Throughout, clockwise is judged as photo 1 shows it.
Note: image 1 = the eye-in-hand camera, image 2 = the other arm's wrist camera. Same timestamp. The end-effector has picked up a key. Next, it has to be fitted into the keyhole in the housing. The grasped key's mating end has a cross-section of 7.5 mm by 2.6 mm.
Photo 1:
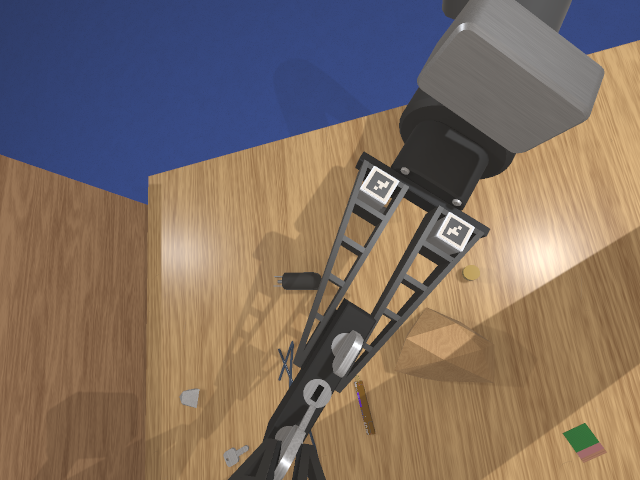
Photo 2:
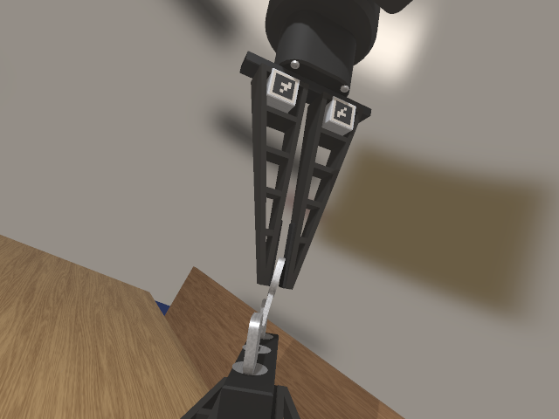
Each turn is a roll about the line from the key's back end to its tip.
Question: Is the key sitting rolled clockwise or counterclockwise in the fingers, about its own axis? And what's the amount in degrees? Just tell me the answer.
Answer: 19.9 degrees clockwise
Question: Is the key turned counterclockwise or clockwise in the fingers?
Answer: clockwise
